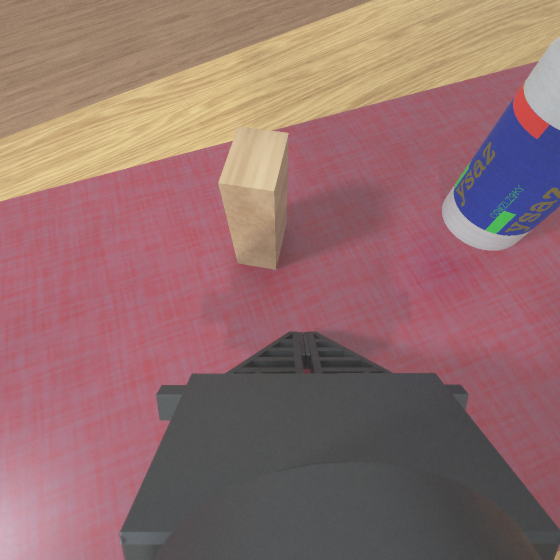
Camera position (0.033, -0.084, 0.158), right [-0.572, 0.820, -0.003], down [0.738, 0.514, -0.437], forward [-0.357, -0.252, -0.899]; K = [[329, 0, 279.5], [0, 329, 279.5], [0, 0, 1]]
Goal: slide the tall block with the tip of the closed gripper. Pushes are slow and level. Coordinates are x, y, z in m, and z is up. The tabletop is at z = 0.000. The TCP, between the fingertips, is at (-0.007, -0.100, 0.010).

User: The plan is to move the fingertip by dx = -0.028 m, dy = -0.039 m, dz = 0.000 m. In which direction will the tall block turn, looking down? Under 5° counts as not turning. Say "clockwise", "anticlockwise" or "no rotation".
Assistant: no rotation

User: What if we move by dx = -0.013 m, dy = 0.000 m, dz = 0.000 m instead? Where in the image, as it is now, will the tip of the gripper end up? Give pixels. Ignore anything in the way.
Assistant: (317, 316)

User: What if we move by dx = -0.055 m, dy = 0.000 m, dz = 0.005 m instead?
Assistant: (362, 249)

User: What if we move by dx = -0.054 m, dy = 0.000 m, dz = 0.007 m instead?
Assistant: (362, 247)
